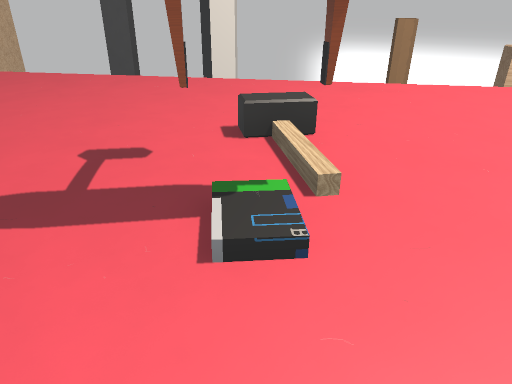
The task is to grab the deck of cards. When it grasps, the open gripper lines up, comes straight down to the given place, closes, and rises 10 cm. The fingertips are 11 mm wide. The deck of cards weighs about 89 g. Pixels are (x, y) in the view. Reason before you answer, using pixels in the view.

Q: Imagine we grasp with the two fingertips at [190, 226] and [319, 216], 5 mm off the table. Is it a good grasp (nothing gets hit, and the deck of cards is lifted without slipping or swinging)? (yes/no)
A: Way in: clear.
The fingers overlap it by 13 mm from their tips.
Width at the pads: 65 mm
Once gripped, the pads press on it head-on.
Weight: about 89 g
Center of mass: [254, 215], 3 mm horizontally from the middle of where it's gripped
The pads can hold that.
Answer: yes
